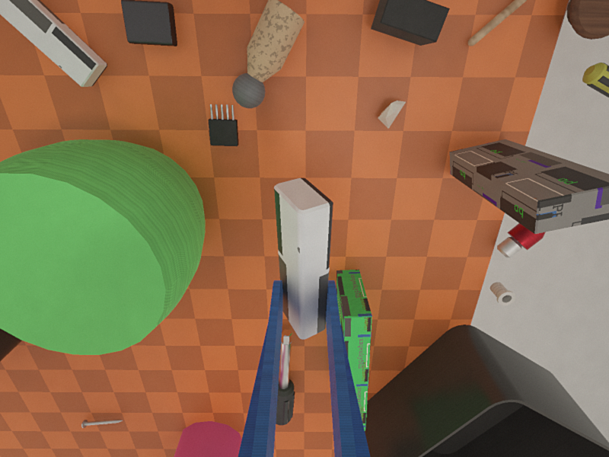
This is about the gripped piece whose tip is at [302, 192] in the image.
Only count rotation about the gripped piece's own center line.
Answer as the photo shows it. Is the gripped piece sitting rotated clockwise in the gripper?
No

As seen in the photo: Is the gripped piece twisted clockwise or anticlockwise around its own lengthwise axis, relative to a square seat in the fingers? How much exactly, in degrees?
Anticlockwise, 29 degrees
